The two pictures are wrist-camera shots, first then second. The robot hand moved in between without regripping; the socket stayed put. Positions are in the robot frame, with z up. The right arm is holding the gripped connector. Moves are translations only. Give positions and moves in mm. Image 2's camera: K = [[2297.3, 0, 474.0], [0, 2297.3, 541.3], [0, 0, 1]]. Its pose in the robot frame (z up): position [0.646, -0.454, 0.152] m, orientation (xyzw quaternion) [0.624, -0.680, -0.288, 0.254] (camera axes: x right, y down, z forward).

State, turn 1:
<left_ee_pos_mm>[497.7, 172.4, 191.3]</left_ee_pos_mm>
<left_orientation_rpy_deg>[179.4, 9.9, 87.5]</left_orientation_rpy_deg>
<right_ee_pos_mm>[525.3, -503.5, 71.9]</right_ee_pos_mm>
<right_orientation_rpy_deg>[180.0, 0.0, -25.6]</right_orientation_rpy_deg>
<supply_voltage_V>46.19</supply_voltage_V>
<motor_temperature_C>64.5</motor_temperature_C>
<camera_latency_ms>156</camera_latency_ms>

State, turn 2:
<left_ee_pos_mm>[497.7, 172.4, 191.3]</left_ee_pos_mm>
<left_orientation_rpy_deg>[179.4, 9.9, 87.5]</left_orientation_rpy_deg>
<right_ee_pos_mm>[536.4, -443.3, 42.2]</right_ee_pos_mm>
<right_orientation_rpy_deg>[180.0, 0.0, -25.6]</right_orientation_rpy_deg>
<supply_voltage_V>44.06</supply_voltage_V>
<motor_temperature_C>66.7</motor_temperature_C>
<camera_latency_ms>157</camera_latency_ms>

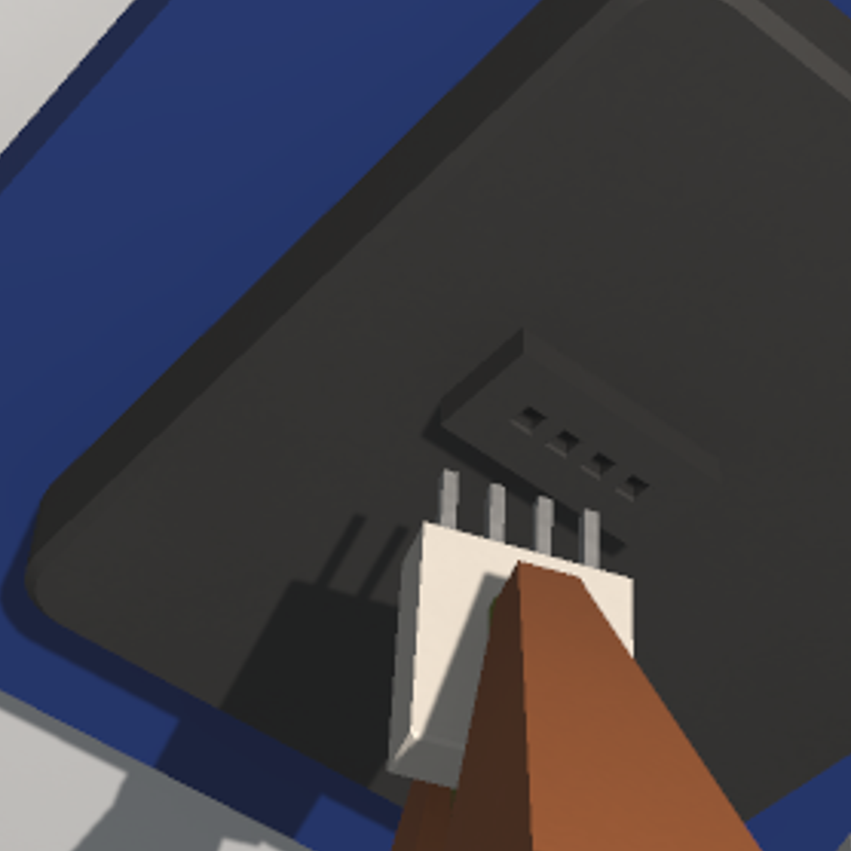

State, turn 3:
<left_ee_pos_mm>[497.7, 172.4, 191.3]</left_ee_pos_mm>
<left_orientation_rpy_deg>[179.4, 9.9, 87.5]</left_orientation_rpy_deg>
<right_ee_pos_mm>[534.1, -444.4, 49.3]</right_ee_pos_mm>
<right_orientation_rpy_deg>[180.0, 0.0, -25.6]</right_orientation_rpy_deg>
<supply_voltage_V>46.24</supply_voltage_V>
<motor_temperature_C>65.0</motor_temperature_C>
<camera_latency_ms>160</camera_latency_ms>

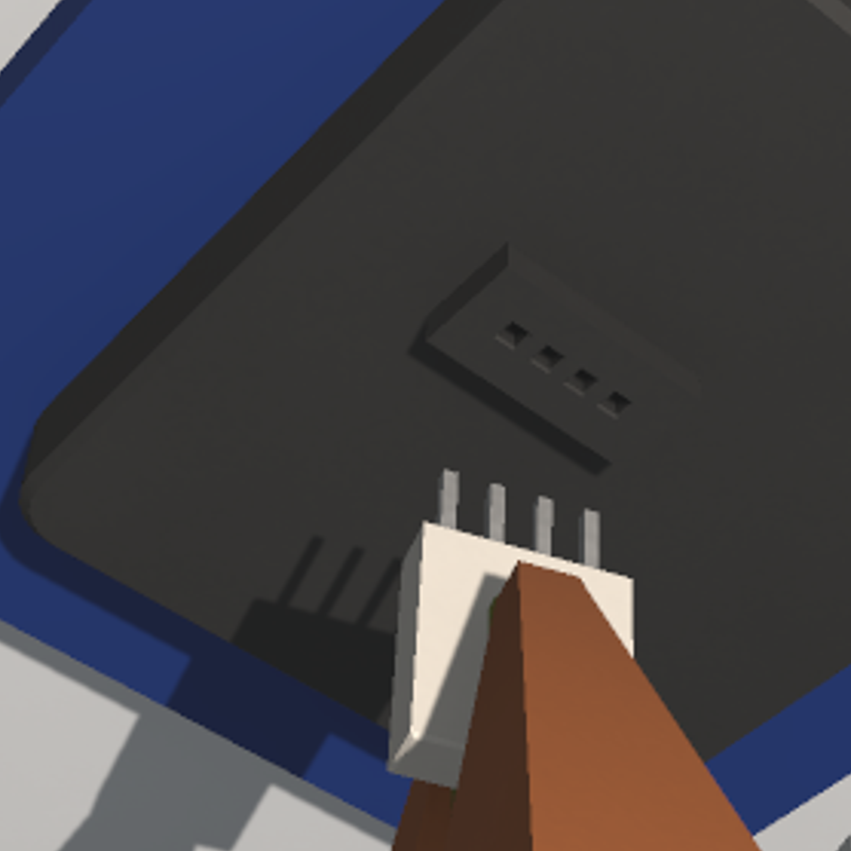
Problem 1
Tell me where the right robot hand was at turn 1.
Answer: [525.3, -503.5, 71.9]

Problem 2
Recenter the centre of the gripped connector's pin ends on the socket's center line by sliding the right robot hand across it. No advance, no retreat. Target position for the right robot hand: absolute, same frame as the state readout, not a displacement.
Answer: [530.7, -447.6, 49.3]

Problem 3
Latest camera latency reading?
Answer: 160 ms
